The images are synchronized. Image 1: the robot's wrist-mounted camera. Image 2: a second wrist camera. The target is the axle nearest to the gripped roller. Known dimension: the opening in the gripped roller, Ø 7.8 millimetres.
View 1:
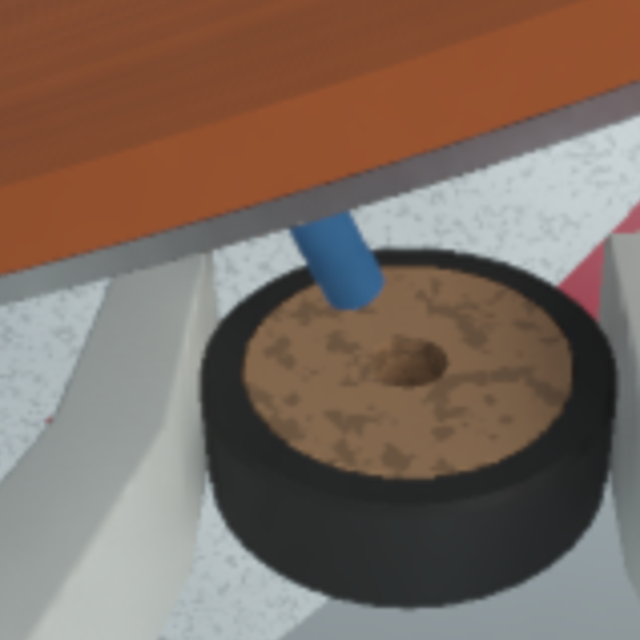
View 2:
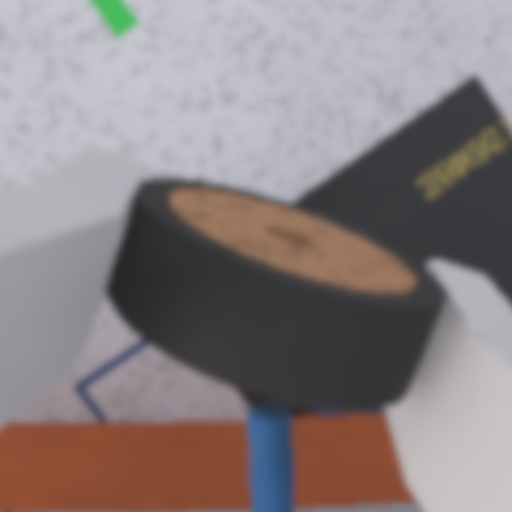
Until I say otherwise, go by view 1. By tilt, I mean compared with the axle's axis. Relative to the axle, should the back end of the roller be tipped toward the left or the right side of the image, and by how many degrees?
Toward the right side, 21 degrees
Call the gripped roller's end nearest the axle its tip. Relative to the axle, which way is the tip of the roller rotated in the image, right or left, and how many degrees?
Right, 21 degrees
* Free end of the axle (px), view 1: (358, 294)
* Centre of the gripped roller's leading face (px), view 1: (408, 362)
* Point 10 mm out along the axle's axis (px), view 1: (397, 364)
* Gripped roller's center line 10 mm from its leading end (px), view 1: (408, 433)
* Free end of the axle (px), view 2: (269, 407)
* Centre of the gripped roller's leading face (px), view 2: (257, 336)
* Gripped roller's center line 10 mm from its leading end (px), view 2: (283, 266)
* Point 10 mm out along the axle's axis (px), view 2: (267, 335)
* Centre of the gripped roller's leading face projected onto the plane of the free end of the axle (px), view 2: (260, 408)
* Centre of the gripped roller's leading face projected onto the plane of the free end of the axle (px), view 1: (370, 292)
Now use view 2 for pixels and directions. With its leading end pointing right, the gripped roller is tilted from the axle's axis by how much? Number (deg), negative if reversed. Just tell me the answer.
-21
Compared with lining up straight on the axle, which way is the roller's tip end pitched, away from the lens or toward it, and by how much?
Away from the lens, 3°
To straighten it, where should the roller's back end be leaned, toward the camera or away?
It should be leaned away from the camera.
